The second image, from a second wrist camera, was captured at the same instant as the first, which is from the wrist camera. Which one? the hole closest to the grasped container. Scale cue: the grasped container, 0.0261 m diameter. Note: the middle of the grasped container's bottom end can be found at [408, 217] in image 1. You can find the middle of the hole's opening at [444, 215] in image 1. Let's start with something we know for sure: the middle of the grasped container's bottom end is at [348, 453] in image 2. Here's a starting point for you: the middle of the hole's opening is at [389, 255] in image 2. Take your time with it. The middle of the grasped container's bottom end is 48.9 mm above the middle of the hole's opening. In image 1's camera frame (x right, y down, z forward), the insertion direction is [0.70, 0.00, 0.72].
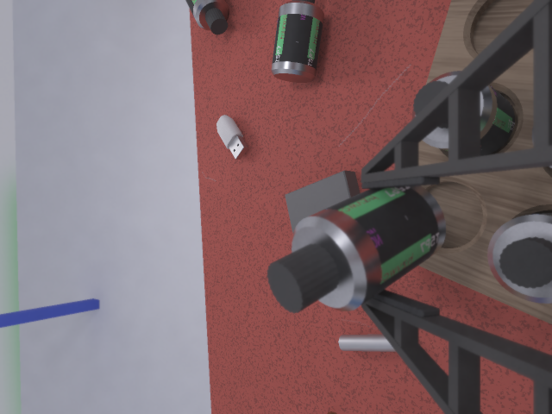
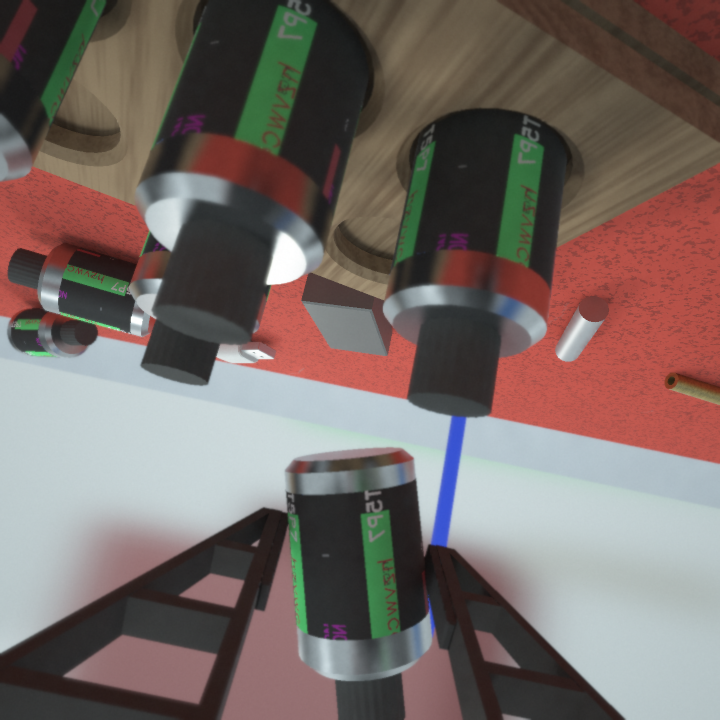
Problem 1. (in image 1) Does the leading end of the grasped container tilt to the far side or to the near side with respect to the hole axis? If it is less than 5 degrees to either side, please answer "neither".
near side
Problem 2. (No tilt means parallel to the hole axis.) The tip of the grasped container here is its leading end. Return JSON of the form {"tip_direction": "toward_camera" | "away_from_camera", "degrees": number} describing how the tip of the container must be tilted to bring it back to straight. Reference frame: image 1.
{"tip_direction": "away_from_camera", "degrees": 12}
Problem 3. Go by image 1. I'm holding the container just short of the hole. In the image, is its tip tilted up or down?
Up
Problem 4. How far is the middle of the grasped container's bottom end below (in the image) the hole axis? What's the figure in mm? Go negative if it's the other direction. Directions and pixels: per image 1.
+0.4
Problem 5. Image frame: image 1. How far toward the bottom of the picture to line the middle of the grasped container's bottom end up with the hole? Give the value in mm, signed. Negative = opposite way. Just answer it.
-0.4
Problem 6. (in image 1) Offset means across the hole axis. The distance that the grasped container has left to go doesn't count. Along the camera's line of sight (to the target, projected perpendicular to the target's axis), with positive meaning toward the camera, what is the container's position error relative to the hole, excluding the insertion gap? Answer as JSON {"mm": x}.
{"mm": 6.9}
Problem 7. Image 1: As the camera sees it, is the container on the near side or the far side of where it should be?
the near side
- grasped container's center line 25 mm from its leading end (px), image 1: [355, 247]
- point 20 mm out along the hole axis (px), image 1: [424, 215]
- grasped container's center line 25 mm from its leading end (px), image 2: [359, 581]
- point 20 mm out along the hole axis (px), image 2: [372, 332]
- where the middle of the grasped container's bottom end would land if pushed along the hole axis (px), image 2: [393, 241]
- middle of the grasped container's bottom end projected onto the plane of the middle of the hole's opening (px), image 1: [461, 215]
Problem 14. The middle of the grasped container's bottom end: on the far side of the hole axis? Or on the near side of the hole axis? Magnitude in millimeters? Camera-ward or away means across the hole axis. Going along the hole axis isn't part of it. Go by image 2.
near side, 6.9 mm
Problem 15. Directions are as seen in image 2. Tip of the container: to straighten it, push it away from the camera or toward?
Away
